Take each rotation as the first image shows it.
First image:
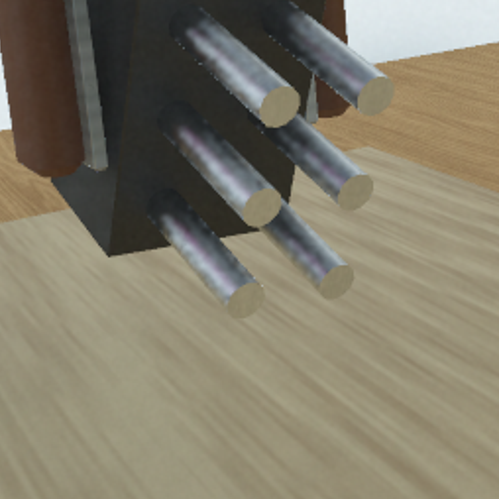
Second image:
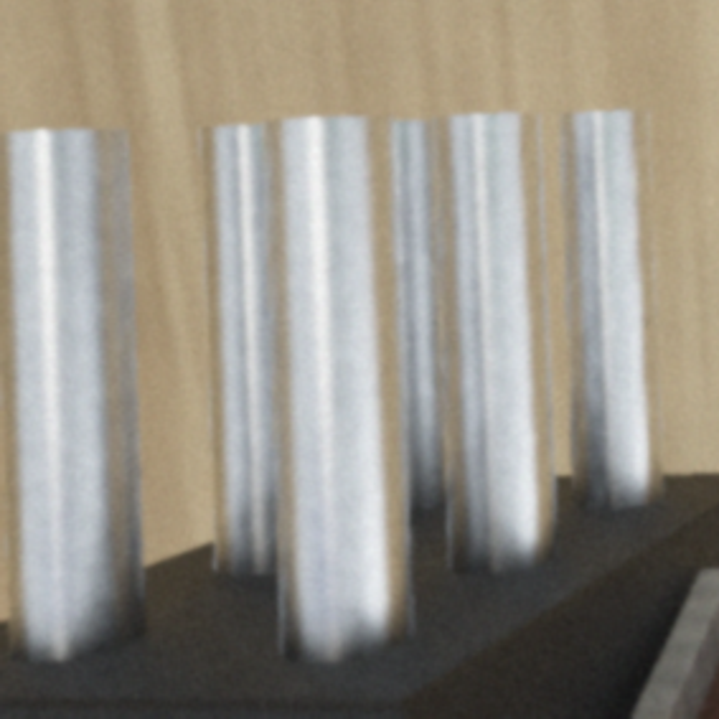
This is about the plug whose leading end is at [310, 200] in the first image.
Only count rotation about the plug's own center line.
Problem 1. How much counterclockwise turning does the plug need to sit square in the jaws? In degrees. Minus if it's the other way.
6
